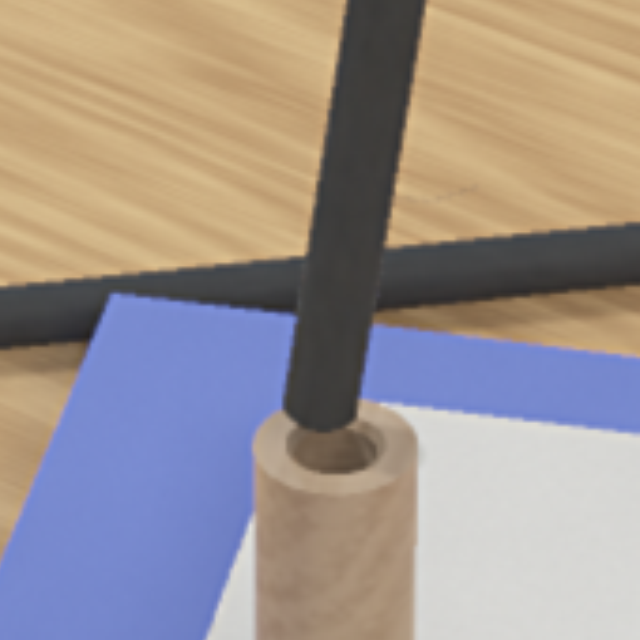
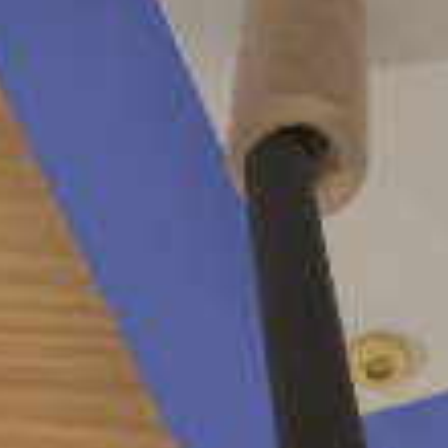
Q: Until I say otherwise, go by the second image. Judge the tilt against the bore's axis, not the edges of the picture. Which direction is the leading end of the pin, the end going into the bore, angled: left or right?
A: left

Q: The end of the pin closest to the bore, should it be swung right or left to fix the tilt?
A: It should be swung right.

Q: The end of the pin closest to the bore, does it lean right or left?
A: It leans left.

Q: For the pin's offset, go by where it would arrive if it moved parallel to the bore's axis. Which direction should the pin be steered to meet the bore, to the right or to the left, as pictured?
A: It should be steered to the right.

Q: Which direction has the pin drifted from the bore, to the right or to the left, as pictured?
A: It has drifted to the left.

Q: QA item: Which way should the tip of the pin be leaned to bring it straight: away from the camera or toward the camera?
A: The tip should be leaned 6° toward the camera.

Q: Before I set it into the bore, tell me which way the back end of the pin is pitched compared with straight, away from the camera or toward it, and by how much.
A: Toward the camera by 6°

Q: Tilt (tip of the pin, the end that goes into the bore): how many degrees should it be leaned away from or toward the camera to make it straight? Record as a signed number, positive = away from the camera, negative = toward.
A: -6°
